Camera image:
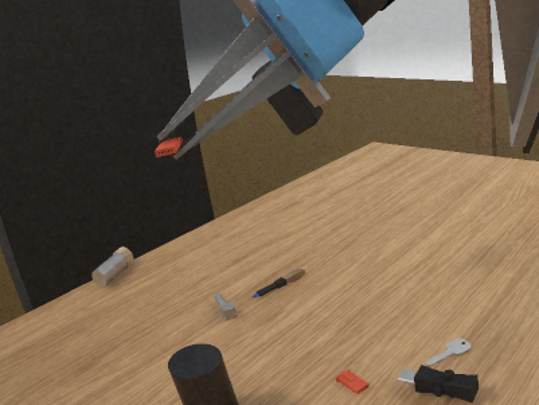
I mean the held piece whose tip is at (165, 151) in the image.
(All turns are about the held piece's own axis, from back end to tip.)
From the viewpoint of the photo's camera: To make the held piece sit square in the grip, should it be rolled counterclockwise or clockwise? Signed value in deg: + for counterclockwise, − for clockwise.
27
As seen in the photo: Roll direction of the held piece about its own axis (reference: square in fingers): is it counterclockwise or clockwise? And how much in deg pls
27° clockwise
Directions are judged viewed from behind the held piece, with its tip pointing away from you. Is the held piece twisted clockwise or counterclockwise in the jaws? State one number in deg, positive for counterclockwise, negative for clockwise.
27
